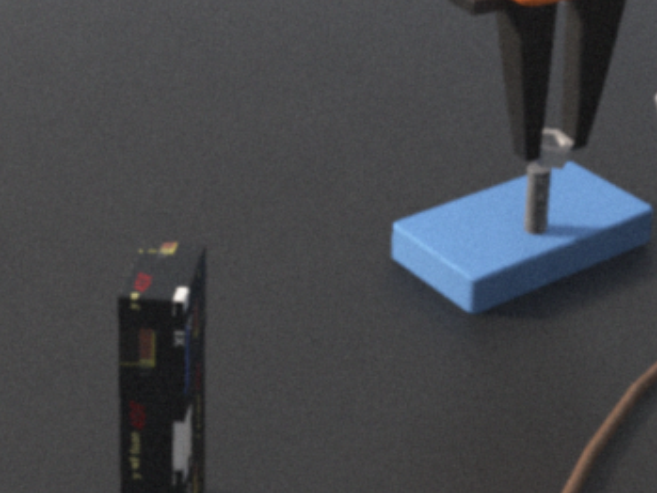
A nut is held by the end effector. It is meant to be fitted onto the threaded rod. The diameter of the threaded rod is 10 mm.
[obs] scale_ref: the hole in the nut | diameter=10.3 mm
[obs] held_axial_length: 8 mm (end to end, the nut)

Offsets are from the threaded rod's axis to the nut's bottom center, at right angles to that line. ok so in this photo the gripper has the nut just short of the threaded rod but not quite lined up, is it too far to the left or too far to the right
too far to the right
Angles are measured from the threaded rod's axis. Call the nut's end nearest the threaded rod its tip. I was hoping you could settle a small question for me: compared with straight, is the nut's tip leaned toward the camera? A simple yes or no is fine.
No
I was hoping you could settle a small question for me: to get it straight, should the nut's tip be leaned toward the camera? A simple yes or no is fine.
Yes
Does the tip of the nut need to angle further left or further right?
Further right
